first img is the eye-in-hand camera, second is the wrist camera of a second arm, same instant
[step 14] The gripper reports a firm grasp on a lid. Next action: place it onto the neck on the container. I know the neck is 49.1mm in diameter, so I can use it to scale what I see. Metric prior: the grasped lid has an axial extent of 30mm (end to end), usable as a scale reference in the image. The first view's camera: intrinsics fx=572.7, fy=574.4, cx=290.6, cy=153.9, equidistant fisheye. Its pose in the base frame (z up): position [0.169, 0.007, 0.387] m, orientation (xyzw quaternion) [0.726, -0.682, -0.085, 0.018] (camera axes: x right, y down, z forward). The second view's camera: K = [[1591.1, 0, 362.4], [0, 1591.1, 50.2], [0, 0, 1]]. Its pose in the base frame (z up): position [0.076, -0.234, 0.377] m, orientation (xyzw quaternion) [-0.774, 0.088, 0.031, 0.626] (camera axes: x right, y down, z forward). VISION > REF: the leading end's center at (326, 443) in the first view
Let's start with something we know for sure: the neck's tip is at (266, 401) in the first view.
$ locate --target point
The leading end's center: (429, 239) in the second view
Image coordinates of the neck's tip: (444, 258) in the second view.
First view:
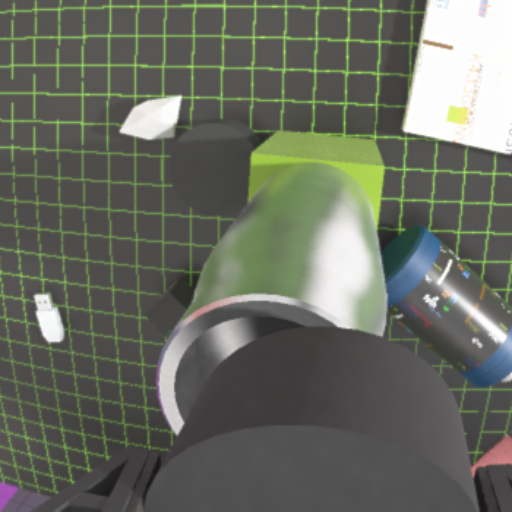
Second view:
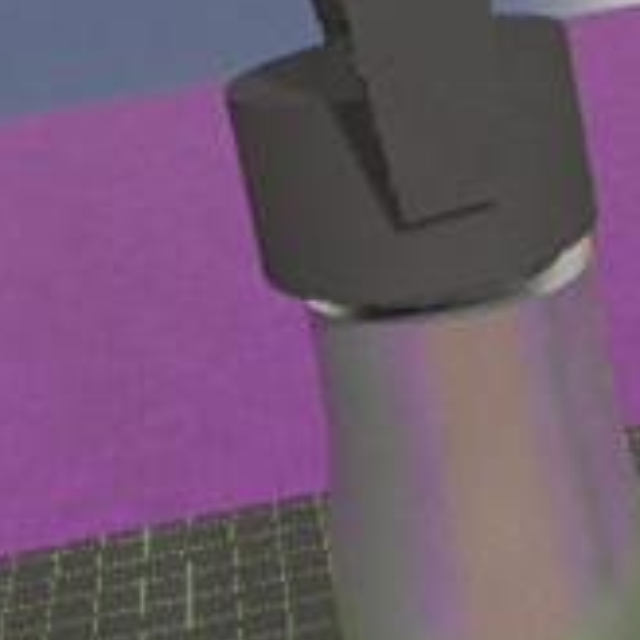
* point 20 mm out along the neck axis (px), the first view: (251, 458)
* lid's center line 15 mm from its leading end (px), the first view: (318, 492)
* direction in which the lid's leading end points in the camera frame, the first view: [0.14, -0.17, 0.98]
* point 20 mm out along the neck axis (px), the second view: (427, 145)
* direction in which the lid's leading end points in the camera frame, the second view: [0.19, 0.97, 0.18]
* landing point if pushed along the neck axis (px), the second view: (437, 289)
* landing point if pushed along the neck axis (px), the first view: (328, 419)
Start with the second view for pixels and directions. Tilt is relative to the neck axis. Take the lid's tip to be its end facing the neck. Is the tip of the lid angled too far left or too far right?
Too far right
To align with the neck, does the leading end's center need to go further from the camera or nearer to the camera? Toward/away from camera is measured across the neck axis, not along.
further
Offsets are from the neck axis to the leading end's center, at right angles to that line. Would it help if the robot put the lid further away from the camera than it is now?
Yes
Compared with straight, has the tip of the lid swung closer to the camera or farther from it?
closer
